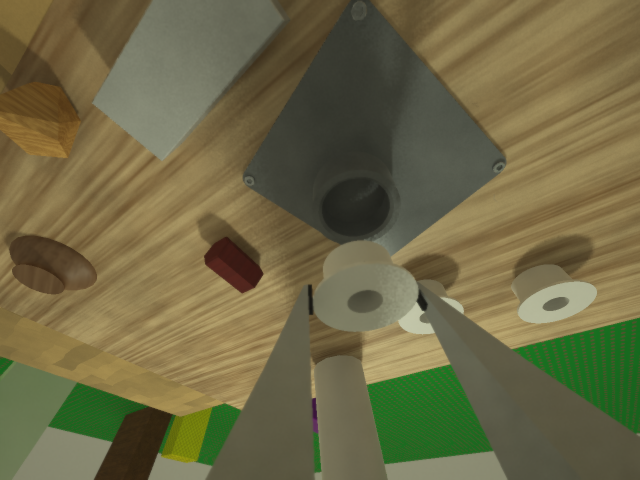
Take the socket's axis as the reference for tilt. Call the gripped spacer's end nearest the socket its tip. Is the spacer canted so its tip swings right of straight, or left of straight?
Left
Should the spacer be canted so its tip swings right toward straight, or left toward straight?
Right
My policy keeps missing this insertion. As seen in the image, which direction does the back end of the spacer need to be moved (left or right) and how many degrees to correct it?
Left, 4 degrees
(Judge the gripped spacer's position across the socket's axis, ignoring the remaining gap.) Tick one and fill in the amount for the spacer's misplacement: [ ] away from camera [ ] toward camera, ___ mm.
Away from camera, 22.9 mm
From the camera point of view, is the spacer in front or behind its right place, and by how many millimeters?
Behind, 22.9 mm
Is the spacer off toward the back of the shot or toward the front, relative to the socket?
Toward the back
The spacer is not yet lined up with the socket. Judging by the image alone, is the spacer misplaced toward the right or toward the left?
Toward the left
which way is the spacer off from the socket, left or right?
left
